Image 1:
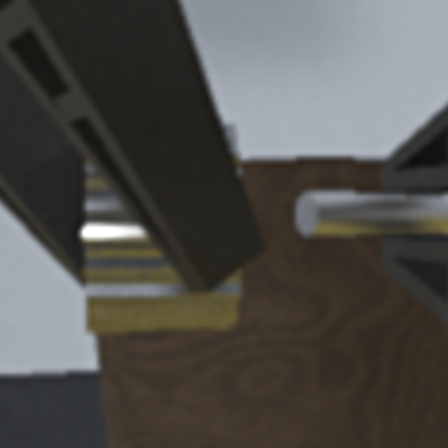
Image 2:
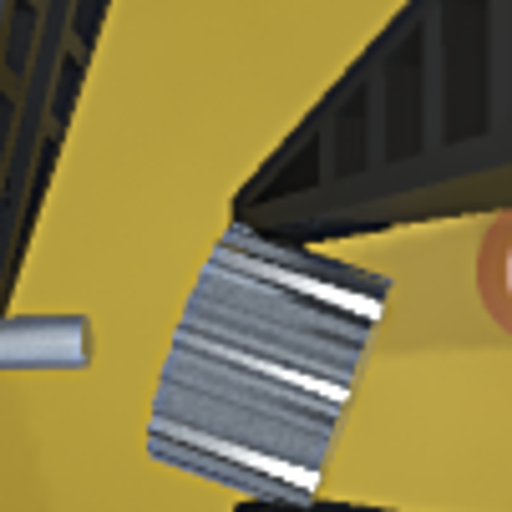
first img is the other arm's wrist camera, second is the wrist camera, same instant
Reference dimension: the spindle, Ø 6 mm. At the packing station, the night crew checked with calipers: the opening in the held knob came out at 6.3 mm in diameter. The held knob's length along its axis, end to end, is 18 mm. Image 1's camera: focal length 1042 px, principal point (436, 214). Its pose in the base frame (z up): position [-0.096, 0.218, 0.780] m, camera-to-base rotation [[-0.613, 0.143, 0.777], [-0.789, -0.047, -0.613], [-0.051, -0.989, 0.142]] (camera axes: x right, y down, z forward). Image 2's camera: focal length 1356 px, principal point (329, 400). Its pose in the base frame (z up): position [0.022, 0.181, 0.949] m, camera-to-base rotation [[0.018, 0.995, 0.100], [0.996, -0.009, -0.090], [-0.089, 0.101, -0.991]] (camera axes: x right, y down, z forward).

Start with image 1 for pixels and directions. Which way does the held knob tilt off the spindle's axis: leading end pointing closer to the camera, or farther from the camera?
Closer
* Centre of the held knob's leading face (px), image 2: (195, 341)
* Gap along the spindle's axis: 11.8 mm
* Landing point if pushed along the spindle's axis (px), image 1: (306, 225)

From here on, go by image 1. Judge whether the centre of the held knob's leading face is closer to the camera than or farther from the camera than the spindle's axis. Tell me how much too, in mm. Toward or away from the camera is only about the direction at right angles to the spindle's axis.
0.1 mm farther

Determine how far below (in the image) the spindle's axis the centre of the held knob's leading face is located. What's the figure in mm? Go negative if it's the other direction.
1.6

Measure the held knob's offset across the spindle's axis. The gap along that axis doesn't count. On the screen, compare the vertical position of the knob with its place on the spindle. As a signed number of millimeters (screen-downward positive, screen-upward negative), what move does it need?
-1.6 mm
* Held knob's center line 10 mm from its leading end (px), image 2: (278, 372)
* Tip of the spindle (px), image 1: (306, 214)
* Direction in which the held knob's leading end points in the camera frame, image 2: [-0.94, -0.34, 0.06]
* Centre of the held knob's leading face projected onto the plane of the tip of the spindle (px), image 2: (90, 343)
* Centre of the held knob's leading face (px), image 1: (231, 225)
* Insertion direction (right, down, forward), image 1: [0.79, 0.00, 0.62]
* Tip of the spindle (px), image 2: (87, 341)
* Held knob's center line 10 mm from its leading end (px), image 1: (154, 225)

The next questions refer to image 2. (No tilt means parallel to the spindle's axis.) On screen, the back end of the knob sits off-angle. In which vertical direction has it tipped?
Down

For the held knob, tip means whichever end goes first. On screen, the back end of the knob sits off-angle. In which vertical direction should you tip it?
Up
